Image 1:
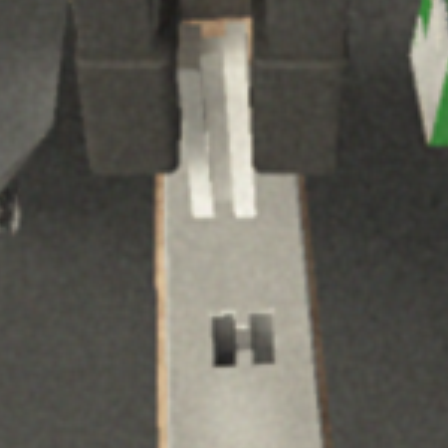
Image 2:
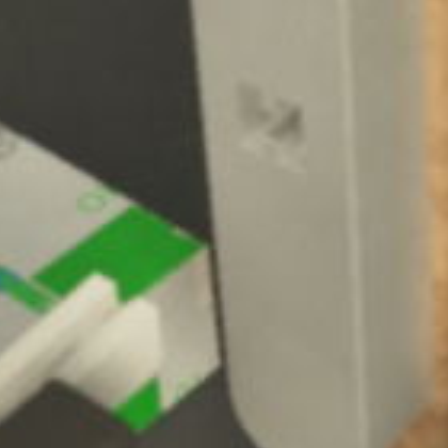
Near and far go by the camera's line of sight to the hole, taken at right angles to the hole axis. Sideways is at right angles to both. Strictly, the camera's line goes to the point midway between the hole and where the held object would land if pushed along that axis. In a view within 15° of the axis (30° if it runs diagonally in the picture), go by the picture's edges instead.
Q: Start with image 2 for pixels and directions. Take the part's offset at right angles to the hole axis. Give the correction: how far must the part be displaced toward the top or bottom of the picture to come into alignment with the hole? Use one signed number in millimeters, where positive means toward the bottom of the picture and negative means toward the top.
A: -5.4 mm
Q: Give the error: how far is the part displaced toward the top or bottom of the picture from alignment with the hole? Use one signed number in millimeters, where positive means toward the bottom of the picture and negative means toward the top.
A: +5.4 mm
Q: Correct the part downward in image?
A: No
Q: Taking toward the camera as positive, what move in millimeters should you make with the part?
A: 4.6 mm
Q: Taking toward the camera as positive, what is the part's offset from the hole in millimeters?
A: -4.6 mm
